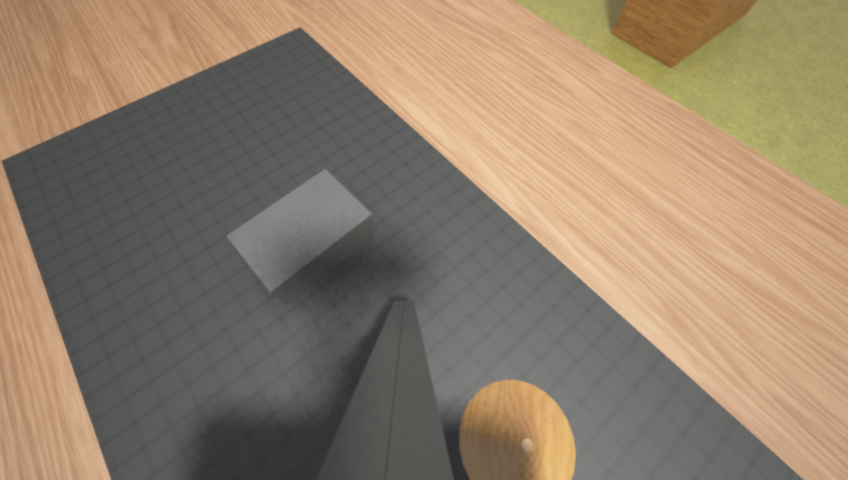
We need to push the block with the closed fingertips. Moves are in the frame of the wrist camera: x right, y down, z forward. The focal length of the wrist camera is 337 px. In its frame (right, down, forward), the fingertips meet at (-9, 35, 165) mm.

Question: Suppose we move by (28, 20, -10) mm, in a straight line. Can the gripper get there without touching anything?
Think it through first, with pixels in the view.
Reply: Path of the gripper's tip: (404, 312) to (464, 361)
Height above the table: 11 mm to 11 mm
Nothing is in the way.
Answer: Yes.
